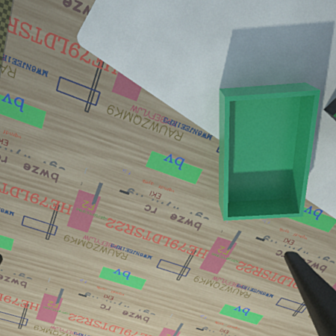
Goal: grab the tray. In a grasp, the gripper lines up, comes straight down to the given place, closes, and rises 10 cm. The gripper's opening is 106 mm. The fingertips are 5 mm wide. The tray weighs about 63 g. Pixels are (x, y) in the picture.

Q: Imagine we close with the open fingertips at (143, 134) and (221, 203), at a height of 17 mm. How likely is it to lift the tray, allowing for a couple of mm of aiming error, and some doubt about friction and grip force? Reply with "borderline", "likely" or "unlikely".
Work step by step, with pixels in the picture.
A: Way in: a finger hits the tray at (224, 213).
Answer: unlikely
